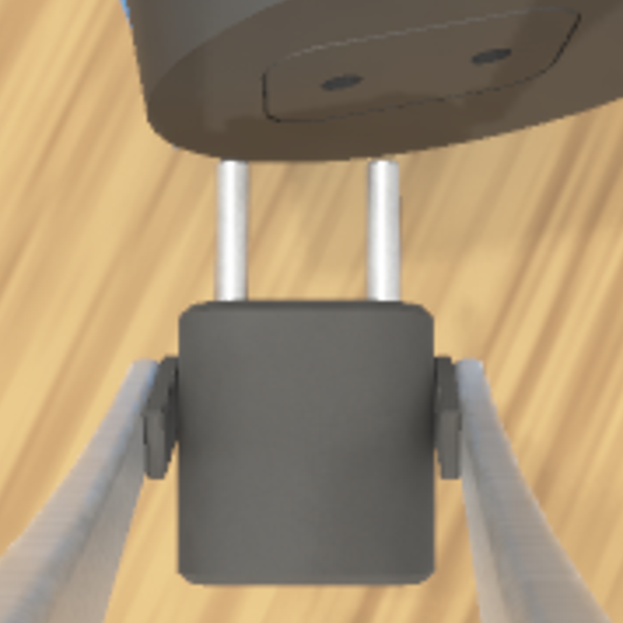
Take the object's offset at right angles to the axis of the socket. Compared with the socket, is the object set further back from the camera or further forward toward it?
Further back
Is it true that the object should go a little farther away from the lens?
No
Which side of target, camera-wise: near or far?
Far.
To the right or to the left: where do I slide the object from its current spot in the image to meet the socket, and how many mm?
To the right, 15.7 mm
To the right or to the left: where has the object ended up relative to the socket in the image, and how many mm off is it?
To the left, 15.7 mm
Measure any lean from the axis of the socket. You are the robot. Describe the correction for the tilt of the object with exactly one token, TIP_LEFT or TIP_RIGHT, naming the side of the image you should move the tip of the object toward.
TIP_LEFT
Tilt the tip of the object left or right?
Left
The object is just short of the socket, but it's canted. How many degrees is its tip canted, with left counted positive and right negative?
-11°
